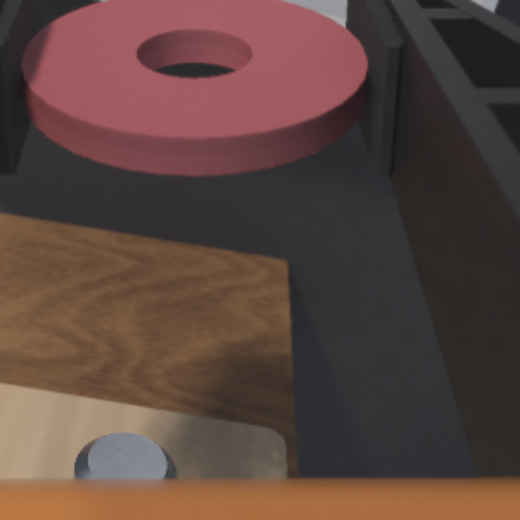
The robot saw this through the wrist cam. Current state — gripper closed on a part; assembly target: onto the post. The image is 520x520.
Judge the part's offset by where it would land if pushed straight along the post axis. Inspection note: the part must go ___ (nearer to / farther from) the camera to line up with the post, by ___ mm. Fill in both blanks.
Nearer to, 7.3 mm
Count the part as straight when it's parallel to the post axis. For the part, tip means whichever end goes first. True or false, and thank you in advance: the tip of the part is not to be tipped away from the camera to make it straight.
True
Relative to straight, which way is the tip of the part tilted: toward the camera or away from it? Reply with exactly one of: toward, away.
away
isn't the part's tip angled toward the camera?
no
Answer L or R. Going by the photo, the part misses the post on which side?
R
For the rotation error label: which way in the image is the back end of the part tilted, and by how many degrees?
Left, 8°
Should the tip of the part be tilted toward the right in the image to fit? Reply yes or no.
no
